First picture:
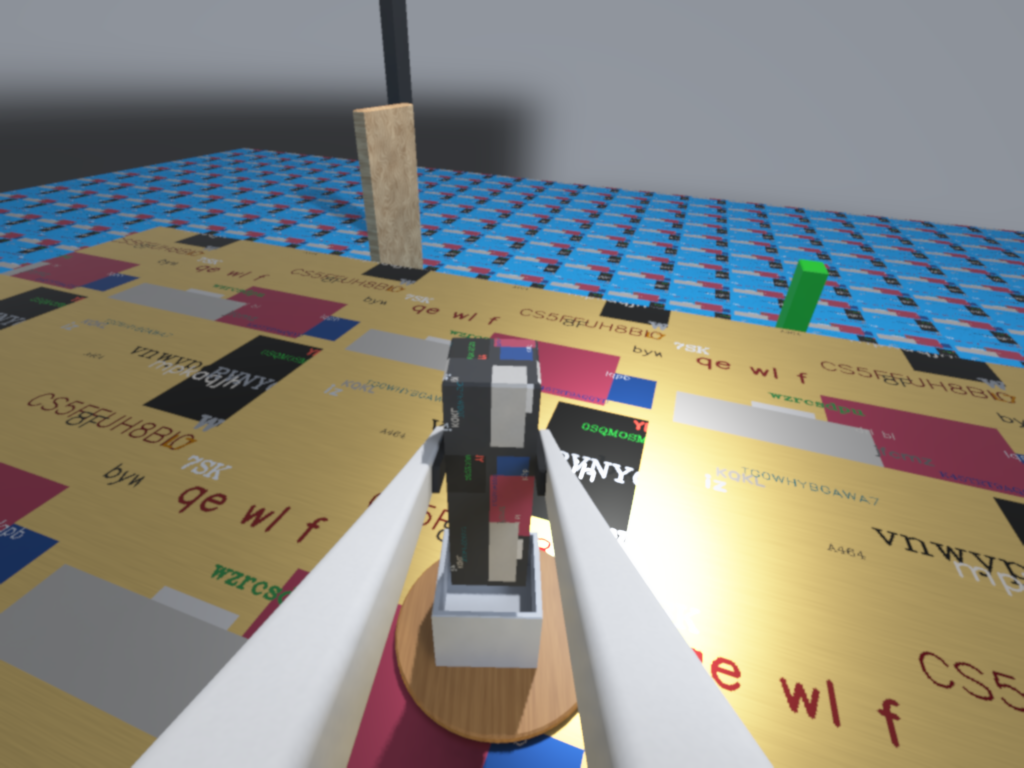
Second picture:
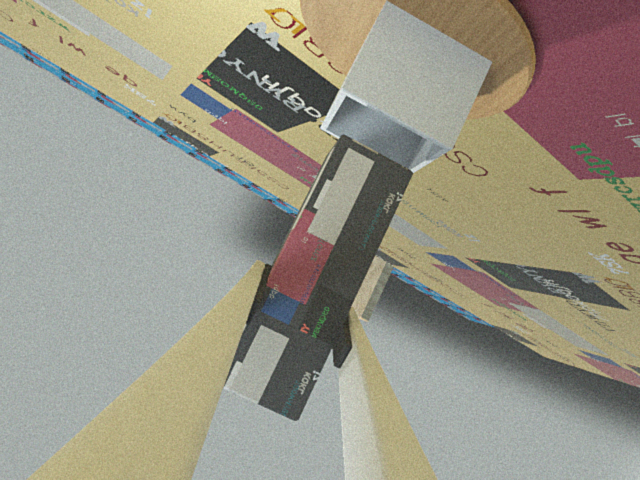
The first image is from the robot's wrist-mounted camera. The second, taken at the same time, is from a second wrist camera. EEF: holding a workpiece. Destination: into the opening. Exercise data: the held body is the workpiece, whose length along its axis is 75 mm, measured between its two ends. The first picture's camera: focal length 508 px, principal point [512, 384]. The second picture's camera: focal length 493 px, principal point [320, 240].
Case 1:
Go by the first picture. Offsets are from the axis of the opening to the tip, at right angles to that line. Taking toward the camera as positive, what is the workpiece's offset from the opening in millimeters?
1.5 mm
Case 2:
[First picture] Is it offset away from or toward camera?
Toward
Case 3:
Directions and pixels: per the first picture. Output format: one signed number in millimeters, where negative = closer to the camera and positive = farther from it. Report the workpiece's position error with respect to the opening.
-1.5
